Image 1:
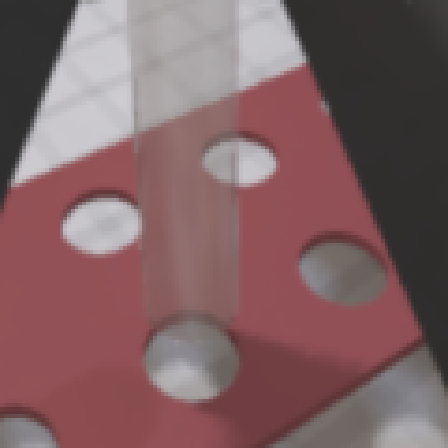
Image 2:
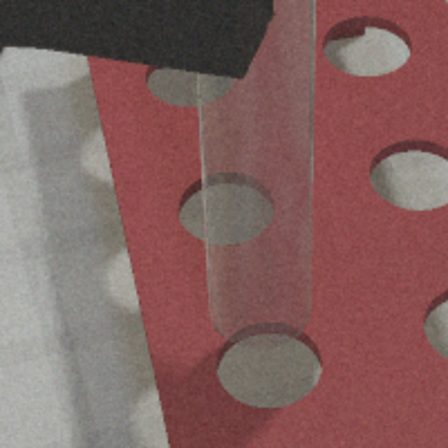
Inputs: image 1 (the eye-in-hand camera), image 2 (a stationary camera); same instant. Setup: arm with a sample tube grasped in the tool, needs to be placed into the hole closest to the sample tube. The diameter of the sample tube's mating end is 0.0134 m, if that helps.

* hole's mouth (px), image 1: [191, 353]
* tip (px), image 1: [191, 304]
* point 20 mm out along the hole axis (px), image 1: [189, 249]
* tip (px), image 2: [259, 312]
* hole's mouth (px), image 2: [269, 364]
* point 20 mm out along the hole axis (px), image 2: [266, 269]
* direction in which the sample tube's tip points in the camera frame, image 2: [0.02, 0.72, 0.69]
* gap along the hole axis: 10.9 mm
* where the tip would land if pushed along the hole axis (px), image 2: [261, 362]
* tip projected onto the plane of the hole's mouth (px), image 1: [192, 359]

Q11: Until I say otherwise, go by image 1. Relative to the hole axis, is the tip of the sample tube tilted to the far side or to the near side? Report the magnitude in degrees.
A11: 0°

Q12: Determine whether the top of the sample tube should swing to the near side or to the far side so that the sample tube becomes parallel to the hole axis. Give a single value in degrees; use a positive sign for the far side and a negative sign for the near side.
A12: 0

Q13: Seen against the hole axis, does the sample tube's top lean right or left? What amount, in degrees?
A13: 1° left

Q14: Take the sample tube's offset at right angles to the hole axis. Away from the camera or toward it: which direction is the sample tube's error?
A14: Toward the camera.

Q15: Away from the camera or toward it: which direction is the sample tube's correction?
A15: Away from the camera.

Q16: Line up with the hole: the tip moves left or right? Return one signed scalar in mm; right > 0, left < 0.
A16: -0.1
